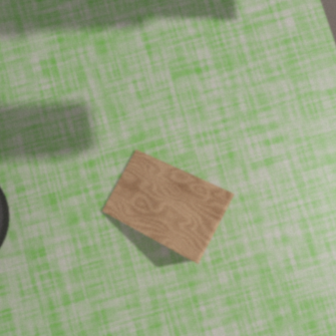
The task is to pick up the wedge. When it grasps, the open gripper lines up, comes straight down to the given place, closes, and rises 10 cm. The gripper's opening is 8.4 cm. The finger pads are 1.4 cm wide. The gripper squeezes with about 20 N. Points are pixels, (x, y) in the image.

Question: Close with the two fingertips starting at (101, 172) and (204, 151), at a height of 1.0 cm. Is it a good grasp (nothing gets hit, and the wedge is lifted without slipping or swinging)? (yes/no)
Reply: no
